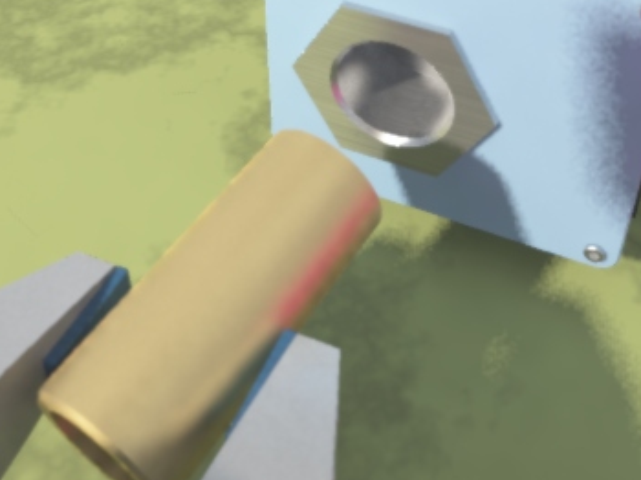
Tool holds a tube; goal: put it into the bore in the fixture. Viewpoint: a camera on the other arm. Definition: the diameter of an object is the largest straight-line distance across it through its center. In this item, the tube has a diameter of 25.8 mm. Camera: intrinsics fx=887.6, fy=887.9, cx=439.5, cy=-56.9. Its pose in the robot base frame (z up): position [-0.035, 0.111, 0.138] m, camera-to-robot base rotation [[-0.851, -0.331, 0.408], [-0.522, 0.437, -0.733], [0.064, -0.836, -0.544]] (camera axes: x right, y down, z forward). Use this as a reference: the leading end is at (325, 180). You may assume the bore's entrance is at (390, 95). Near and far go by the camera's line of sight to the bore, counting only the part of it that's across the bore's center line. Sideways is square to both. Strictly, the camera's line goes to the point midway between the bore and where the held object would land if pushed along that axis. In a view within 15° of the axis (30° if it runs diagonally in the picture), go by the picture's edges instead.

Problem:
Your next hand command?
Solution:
Tilt the tube's tail end 8° right and 12° closer to the camera, pivoting on its leading end. Shift the tube 2.5 mm right. Then guide it straight in.
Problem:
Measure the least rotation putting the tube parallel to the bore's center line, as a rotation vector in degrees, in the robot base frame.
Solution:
[8, 2, 12]
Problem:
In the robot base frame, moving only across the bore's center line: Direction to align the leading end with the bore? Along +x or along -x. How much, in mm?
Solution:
-x, 2.3 mm
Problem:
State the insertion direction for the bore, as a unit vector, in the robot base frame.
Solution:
[0.21, -0.98, 0.00]
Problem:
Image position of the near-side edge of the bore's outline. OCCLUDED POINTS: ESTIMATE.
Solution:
(413, 57)
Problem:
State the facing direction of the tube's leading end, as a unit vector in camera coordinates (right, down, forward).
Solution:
[0.52, -0.55, 0.65]
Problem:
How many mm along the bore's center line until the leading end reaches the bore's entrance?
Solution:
27.0 mm
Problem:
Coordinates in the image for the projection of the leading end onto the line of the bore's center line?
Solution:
(337, 186)
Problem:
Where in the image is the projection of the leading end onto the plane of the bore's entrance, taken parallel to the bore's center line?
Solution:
(380, 90)
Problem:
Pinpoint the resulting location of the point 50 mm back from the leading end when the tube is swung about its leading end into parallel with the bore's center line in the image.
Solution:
(174, 428)
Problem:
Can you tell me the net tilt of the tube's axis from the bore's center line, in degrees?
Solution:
14°
